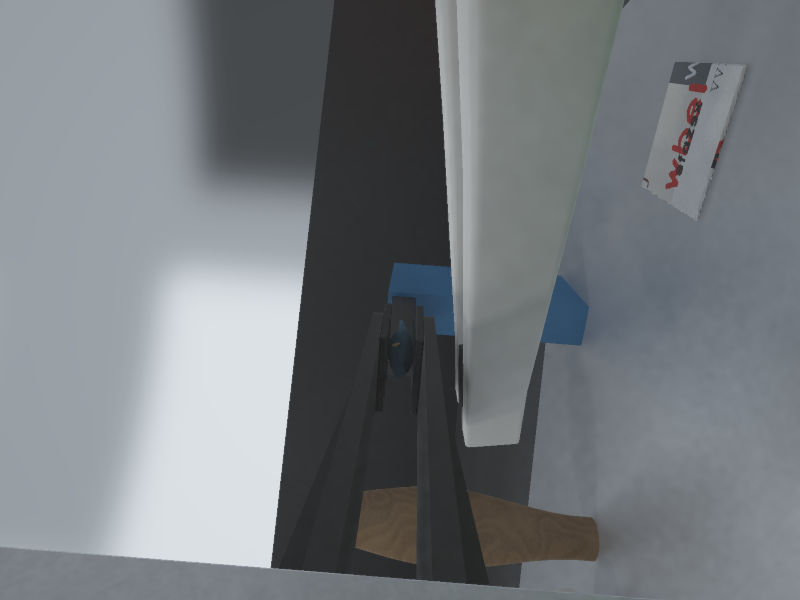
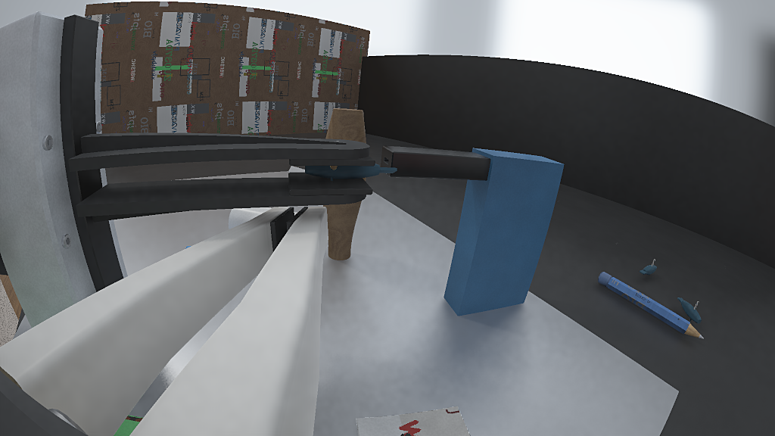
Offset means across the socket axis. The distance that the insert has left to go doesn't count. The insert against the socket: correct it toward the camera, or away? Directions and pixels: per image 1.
away

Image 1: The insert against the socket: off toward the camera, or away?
toward the camera

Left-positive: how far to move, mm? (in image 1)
1 mm

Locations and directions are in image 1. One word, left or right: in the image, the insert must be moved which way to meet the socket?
left

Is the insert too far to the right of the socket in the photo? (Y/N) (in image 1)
Y

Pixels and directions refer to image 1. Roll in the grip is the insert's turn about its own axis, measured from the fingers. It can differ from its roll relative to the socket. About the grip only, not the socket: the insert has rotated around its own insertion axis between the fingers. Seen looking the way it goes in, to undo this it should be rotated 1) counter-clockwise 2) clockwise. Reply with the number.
2

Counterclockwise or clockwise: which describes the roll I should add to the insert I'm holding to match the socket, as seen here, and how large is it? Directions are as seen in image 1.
Clockwise, 24.7°.

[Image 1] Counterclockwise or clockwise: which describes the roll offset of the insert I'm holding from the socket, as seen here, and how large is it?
Counterclockwise, 24.7°.

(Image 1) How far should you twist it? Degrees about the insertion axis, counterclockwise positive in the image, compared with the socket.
-24.7
